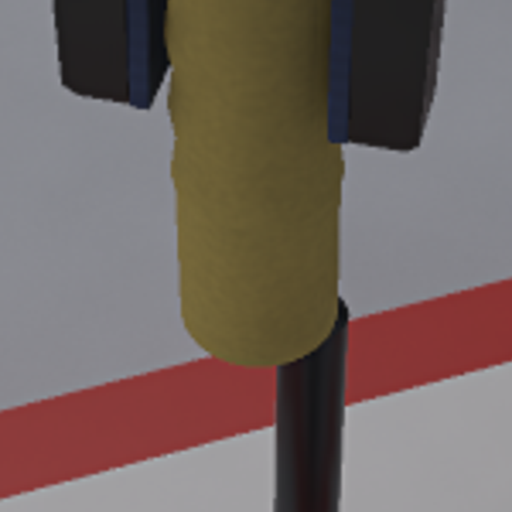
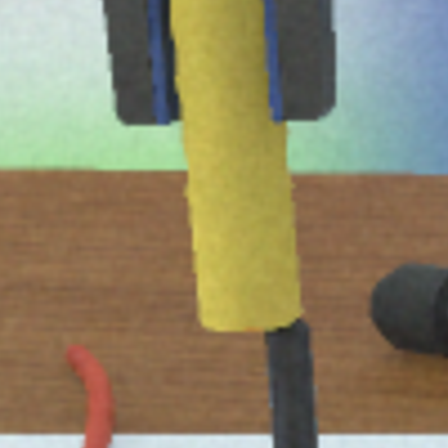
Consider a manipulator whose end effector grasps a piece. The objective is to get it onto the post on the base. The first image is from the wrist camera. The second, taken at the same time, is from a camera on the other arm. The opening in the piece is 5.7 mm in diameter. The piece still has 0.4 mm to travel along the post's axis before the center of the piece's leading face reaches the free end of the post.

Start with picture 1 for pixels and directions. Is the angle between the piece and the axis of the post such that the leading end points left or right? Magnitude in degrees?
Right, 1 degree
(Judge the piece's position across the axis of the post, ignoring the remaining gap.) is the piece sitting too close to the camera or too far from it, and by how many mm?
too close to the camera, 1.0 mm
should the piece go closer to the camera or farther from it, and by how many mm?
farther from the camera, 1.0 mm
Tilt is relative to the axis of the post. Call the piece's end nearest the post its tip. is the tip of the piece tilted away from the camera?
yes
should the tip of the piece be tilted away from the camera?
no
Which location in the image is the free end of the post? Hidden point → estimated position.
(313, 303)
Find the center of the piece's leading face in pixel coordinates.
(259, 307)
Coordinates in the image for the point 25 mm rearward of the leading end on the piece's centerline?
(256, 61)
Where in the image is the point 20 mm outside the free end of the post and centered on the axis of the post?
(319, 101)
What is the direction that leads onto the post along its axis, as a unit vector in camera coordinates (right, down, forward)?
[0.00, 0.77, 0.64]
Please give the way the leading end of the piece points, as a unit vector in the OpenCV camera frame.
[0.02, 0.74, 0.68]
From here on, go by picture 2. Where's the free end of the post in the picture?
(287, 319)
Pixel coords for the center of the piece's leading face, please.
(251, 319)
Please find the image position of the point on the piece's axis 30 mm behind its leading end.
(227, 58)
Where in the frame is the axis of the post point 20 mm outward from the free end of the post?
(275, 146)
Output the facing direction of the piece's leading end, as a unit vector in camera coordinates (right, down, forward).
[0.08, 0.97, 0.25]
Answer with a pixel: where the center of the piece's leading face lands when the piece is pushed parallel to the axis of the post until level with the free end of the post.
(251, 323)
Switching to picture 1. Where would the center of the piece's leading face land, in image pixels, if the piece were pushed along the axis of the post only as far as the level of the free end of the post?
(259, 311)
